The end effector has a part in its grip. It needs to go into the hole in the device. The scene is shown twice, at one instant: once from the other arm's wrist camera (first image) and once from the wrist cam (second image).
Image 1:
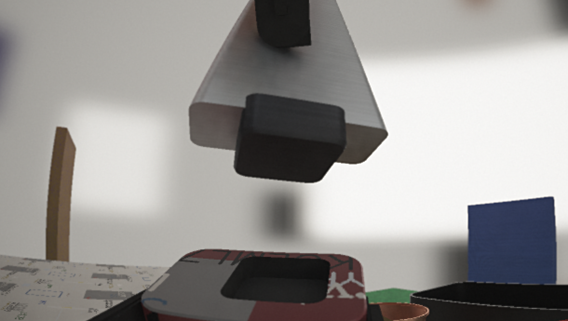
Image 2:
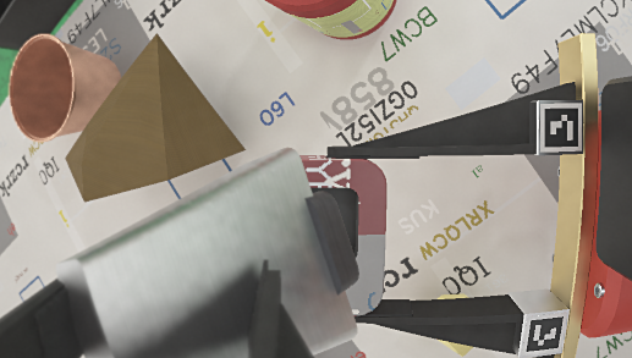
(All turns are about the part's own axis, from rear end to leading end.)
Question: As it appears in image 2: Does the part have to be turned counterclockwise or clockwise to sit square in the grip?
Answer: clockwise
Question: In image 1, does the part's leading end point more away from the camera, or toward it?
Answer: toward
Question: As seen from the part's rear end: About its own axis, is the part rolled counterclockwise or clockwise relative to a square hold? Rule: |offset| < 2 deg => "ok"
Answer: counterclockwise
